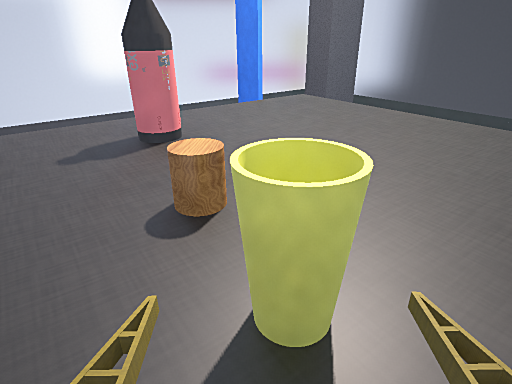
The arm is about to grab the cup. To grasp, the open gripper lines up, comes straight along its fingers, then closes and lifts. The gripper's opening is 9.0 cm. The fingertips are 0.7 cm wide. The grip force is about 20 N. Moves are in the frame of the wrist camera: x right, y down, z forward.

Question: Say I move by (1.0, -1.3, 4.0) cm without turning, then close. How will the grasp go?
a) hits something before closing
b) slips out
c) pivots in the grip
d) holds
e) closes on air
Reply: d

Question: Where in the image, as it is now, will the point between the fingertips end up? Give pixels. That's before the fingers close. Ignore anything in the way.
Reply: (298, 247)

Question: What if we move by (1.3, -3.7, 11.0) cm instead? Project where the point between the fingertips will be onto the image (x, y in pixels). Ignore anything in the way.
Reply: (289, 195)

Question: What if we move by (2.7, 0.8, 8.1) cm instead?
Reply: (317, 268)

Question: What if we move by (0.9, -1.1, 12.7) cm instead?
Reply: (281, 230)

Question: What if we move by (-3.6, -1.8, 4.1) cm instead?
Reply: (201, 235)

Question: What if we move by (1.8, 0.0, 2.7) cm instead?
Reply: (320, 280)

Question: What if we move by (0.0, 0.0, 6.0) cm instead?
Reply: (274, 264)

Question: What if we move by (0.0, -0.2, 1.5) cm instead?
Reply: (280, 283)
